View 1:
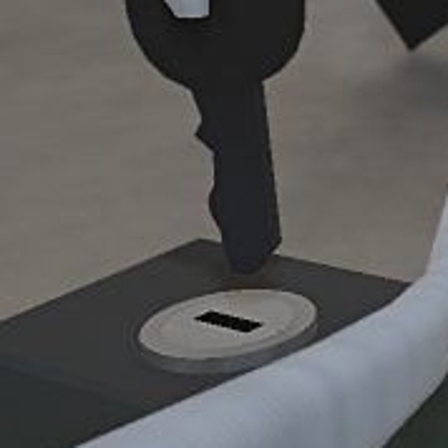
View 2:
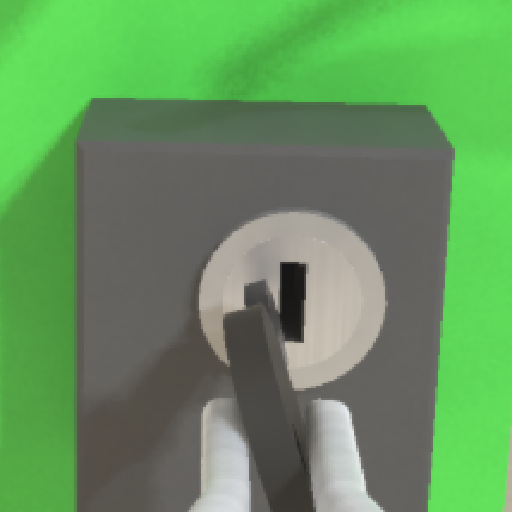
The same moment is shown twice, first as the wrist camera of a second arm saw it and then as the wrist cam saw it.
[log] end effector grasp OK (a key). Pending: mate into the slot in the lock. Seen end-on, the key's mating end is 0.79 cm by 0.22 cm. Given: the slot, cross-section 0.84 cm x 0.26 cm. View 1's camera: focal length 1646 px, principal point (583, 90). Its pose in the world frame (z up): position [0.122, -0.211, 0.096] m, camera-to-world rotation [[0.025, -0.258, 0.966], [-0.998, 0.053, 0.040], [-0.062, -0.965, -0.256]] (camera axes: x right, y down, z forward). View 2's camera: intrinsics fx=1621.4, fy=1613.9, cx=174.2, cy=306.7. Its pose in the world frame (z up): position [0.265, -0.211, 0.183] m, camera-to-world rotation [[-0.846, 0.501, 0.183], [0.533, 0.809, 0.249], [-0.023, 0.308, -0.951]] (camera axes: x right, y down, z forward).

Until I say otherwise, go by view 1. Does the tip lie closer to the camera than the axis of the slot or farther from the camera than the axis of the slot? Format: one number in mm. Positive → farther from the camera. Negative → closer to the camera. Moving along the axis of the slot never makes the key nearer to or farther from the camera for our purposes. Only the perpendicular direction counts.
+1.3

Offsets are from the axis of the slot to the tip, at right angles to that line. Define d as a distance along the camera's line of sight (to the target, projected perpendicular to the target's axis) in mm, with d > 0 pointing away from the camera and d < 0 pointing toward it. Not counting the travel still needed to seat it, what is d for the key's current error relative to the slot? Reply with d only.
1.3

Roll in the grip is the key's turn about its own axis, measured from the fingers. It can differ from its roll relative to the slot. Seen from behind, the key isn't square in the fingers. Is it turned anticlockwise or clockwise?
anticlockwise

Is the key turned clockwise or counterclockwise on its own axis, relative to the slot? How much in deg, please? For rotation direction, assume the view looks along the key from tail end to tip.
counterclockwise, 18°

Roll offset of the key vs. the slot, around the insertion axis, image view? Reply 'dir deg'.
ccw 18

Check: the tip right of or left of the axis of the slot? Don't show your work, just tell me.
right

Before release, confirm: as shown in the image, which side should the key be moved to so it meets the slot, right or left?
Left
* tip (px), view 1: (247, 270)
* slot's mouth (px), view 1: (228, 322)
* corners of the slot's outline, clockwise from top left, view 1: (192, 319), (210, 311), (265, 324), (247, 333)
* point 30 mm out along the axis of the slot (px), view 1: (194, 50)
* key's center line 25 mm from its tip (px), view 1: (219, 44)
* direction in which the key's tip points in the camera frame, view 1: [0.06, 0.96, 0.26]
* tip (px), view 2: (265, 310)
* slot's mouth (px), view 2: (292, 302)
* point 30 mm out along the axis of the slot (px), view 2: (308, 414)
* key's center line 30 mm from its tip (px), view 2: (276, 428)
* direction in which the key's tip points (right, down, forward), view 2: [0.02, -0.31, 0.95]
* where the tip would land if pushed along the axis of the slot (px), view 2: (263, 294)
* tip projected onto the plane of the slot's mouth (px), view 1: (252, 314)
